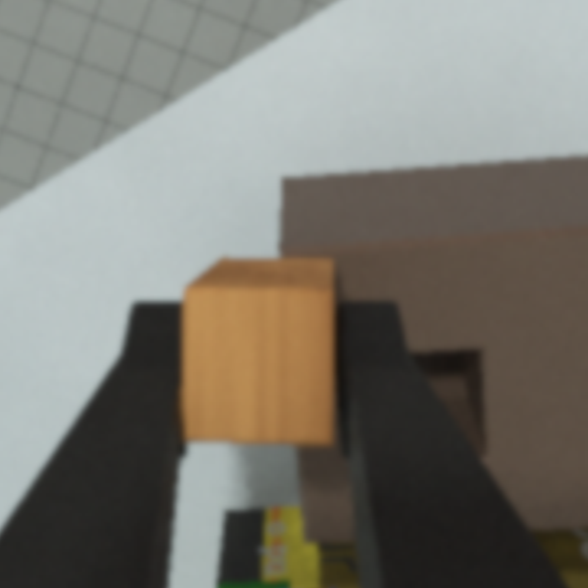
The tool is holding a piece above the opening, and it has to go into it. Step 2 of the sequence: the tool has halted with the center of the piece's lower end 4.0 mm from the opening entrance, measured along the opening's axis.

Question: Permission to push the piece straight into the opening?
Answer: No. Tilt the piece's tail end 15.4 degrees away from the camera, pivoting on its leading end. Twist it 4.7 degrees counterclockwise, as seen from its tail end. Shift the piece 22.6 mm right and 21.3 mm away from the camera. Then guide it straight in.

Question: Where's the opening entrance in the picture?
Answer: (426, 408)

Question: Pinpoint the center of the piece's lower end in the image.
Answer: (277, 314)

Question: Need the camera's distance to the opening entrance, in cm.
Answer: 18.3 cm

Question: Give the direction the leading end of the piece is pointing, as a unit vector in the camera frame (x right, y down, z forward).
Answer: [0.07, 0.10, 0.99]

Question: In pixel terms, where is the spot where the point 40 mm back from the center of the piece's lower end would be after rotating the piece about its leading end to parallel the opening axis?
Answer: (271, 446)

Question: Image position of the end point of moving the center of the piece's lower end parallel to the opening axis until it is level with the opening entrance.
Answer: (277, 304)
